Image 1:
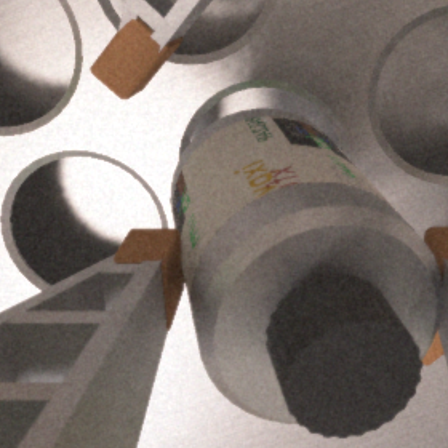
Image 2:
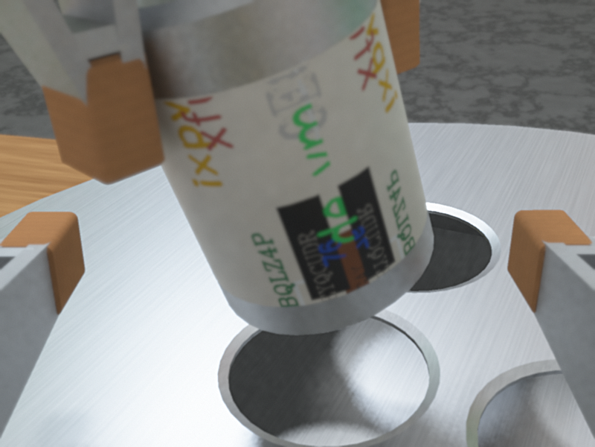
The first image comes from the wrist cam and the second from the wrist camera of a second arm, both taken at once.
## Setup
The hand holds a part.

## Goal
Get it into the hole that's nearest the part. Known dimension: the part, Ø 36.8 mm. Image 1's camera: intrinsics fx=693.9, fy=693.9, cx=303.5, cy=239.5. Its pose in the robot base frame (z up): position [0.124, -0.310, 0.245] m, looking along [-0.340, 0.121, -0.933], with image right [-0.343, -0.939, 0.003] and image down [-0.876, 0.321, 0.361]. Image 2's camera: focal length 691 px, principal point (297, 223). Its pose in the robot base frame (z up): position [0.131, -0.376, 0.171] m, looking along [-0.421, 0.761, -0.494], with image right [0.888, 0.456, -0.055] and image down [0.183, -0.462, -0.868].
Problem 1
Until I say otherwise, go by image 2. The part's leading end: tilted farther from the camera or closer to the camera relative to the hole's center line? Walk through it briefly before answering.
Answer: If it were straight, the part would be seen about 57° from end-on
It's seen about 52° from end-on
Its tail end leans 57 - 52 = 5° closer to the camera, so its leading end points farther from the camera
=> farther
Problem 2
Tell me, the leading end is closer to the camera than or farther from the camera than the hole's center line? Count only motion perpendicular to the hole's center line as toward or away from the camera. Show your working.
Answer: Image 2: leading end at (328, 263), hole at (327, 365)
Image 1: leading end at (258, 192), hole at (265, 167)
Let g be the gap along the axis, d the offset away from image 2's camera, and s the offset to the right in image 2
s ≈ 0.9 mm
In image 2 it looks 17.1 mm out along the axis: 0.75 g + 0.66 d = 17.1
In image 1 it looks 5.2 mm out along the axis: 0.27 g + 0.82 d - 0.51 s = 5.2
Solving: g = 23.6 mm, d = -0.9 mm
=> closer
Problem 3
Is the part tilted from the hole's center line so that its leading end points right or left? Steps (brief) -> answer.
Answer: Leading end at (328, 263)
30 mm back along its center line: (275, 111)
If it were straight, that would be at (321, 95)
The difference has a component of 47.1 px left
At about 6.72 px/mm, that's 47.1 / 6.72 = 7.0 mm
Its tail end leans asin(7.0 / 30) = 13° that way, so its leading end points right
=> right
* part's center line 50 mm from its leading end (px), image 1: (322, 317)
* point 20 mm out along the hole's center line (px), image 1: (260, 192)
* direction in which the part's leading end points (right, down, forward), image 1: [-0.24, -0.43, 0.87]
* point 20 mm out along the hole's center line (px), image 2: (323, 277)
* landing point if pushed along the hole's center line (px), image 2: (332, 367)
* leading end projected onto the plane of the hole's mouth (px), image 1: (264, 163)
